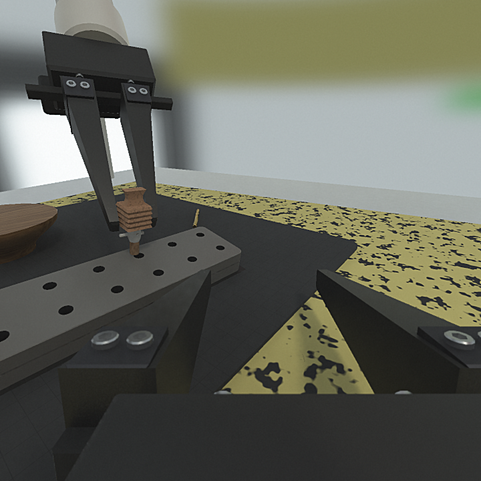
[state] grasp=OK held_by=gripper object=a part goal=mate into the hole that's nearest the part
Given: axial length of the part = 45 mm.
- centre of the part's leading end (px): (134, 253)
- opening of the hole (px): (138, 255)
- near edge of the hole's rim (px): (139, 258)
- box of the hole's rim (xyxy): [133, 252, 144, 258]
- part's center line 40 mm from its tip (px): (134, 196)
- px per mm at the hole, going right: 1.6
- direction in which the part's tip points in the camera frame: [-0.15, 0.89, 0.43]
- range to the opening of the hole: 20.4 cm

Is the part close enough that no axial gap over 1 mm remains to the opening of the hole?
yes
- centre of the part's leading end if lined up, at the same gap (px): (138, 254)
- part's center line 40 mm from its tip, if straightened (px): (131, 197)

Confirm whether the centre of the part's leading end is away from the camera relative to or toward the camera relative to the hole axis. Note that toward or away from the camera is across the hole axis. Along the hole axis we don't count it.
away

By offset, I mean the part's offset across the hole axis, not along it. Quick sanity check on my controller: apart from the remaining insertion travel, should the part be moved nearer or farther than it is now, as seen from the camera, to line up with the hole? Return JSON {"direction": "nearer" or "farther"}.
{"direction": "nearer"}
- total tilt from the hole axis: 4°
